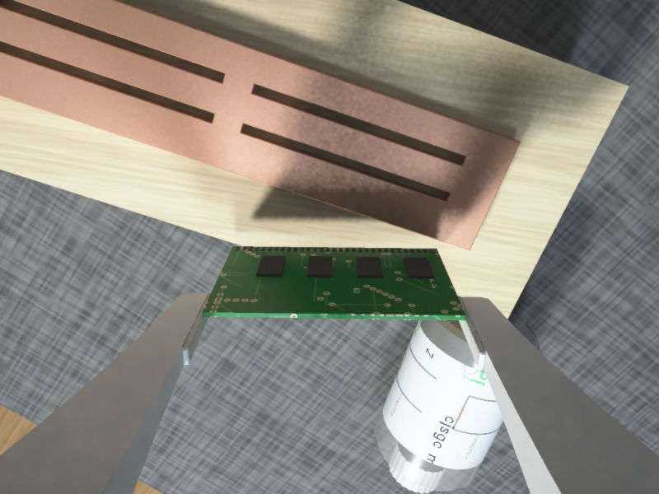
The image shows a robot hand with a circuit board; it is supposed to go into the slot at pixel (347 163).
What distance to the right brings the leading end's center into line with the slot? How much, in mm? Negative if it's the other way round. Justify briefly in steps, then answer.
Leading end at [334, 249], slot at [347, 163]
Gap along the axis ≈ 1.1 mm
Pushed straight in, it lands at [334, 248]
Its miss has a component of 14.5 px to the left
Scale that way ≈ 3.25 px/mm
Offset = 14.5 / 3.25 = 4.5 mm
=> 4.5

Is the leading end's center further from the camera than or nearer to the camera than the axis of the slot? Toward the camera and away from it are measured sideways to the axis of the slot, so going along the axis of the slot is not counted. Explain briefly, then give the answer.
Leading end at [334, 249], slot at [347, 163]
Gap along the axis ≈ 1.1 mm
Pushed straight in, it lands at [334, 248]
Its miss has a component of 84.1 px further from the camera
Scale that way ≈ 3.1 px/mm
Offset = 84.1 / 3.1 = 27.1 mm
=> Further

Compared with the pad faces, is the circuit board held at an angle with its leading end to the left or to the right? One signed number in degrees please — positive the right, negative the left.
0

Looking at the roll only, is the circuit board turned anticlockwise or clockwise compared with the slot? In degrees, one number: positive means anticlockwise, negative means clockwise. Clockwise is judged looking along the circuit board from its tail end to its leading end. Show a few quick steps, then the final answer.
Across its leading end, its midline runs from [236, 248] to [432, 250]
Matched to the slot, that would run from [240, 219] to [425, 278]
So it's rolled about 18° anticlockwise
=> 18
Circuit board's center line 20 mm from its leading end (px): [334, 276]
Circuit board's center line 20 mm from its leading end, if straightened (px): [334, 276]
